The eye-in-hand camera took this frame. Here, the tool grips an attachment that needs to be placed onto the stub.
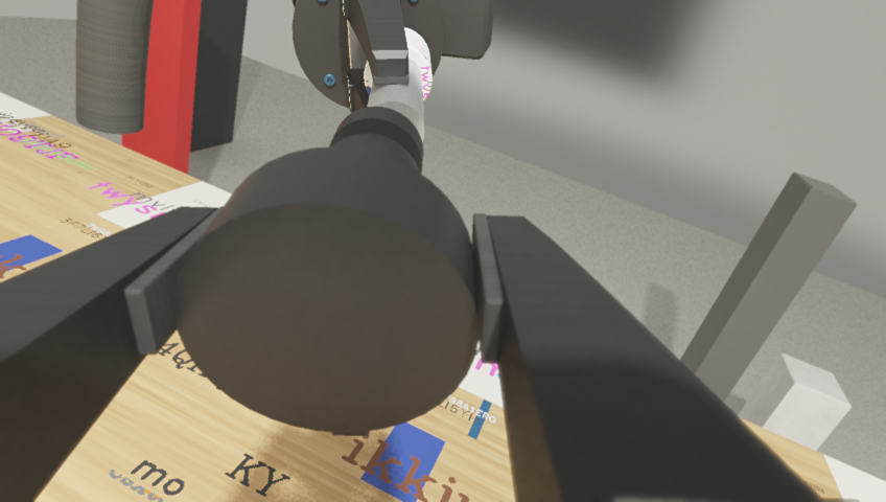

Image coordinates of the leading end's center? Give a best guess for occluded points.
(378, 150)

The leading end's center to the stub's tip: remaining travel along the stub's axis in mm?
12.3 mm

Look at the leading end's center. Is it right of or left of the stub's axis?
Left

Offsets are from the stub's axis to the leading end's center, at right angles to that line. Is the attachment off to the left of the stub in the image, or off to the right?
It's off to the left.

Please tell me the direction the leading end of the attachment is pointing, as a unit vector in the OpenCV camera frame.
[0.01, -0.55, 0.83]

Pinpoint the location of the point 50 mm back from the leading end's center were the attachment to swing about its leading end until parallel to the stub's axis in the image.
(363, 267)

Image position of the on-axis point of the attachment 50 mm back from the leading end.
(348, 263)

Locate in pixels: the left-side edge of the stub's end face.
(363, 127)

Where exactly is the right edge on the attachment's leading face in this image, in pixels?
(423, 156)

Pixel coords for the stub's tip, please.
(393, 131)

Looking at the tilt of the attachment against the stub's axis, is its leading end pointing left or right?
Right

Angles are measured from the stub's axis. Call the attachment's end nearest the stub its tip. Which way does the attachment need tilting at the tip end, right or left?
Left

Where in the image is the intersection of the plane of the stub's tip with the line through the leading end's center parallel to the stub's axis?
(381, 131)
